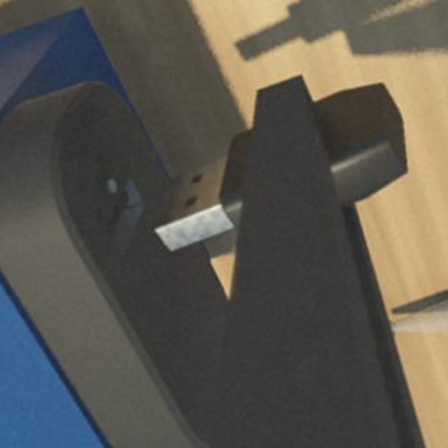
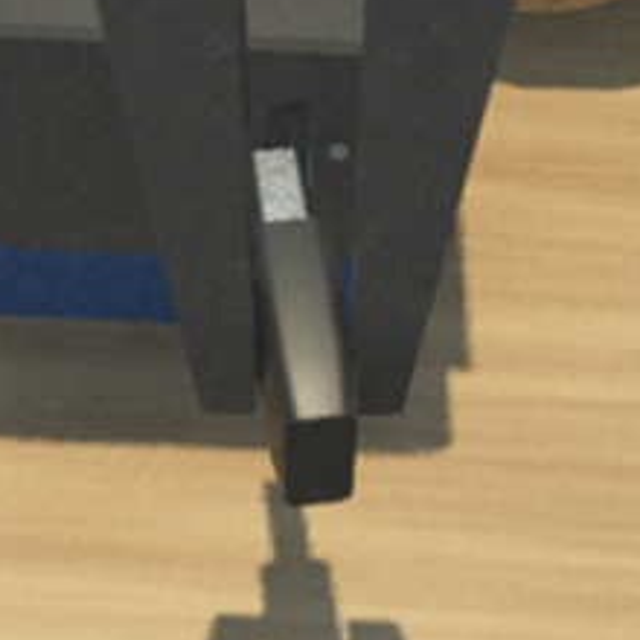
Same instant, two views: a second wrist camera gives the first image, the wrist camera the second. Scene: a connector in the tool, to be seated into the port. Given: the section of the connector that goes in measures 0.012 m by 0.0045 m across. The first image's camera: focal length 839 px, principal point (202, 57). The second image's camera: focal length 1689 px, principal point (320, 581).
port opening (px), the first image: (126, 215)
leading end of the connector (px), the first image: (169, 214)
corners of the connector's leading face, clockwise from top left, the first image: (169, 178), (184, 199), (170, 252), (153, 230)
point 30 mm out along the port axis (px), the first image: (314, 166)
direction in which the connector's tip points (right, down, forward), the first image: [-0.84, 0.39, 0.37]
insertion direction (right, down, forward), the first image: [-0.90, 0.29, 0.33]
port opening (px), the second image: (289, 147)
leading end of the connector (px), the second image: (274, 190)
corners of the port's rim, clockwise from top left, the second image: (267, 101), (317, 103), (309, 191), (262, 188)
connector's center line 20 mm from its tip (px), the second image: (298, 334)
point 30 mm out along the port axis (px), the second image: (288, 361)
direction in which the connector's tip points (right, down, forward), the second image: [-0.14, -0.84, 0.52]
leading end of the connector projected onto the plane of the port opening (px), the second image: (274, 146)
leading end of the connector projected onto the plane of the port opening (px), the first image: (131, 224)
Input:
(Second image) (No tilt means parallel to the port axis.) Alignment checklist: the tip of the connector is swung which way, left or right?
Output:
left
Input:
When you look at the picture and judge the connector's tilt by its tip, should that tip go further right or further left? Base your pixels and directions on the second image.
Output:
The tip should go further right.
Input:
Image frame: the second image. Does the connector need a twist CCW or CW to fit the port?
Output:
It needs a 3° twist CW.
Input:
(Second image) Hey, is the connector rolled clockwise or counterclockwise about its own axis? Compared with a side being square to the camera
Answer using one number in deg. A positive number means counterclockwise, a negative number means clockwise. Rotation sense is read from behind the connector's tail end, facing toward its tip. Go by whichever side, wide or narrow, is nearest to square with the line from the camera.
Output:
-6
